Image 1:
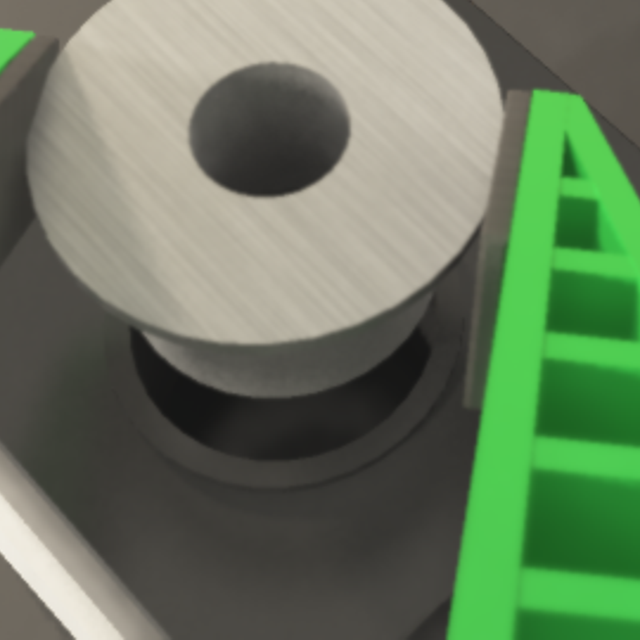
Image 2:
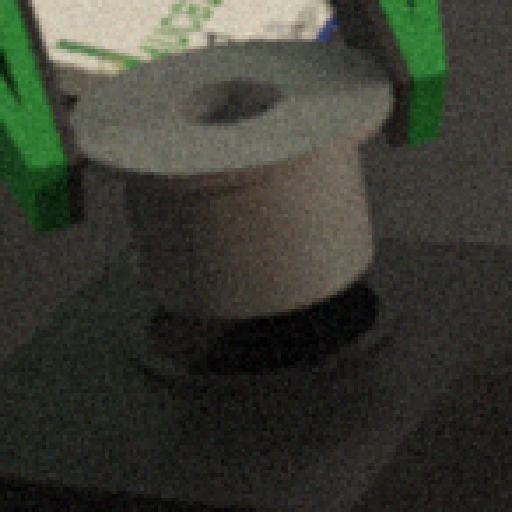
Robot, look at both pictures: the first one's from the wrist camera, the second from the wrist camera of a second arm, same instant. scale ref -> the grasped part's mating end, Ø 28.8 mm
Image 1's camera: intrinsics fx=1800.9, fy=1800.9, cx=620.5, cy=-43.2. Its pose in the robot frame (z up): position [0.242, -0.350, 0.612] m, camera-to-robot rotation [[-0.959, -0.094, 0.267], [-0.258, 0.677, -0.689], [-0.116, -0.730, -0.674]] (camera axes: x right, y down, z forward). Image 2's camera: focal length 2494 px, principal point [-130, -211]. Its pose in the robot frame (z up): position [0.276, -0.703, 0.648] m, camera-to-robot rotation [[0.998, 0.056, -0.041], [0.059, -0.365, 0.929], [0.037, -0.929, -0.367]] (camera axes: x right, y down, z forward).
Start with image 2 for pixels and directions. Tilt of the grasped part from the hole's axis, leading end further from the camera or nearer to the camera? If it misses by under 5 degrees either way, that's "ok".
ok
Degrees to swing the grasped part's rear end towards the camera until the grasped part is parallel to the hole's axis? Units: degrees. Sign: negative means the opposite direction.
-2
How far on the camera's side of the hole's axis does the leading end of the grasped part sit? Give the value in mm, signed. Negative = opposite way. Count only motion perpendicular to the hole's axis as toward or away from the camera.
2.1
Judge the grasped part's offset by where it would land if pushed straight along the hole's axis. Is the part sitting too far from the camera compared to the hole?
No
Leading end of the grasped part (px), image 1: [284, 251]
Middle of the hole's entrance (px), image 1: [285, 313]
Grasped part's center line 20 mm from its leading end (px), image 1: [270, 134]
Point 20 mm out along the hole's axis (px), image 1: [271, 214]
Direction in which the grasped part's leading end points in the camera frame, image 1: [-0.09, 0.61, 0.79]
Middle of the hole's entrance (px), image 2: [262, 318]
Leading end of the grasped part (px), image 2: [254, 259]
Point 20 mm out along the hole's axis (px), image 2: [234, 169]
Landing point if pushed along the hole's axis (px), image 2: [266, 325]
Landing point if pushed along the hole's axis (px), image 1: [290, 292]
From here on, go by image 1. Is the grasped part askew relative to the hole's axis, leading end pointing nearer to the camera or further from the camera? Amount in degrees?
Nearer, 2 degrees
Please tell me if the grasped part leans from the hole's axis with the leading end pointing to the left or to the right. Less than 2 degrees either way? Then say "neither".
neither
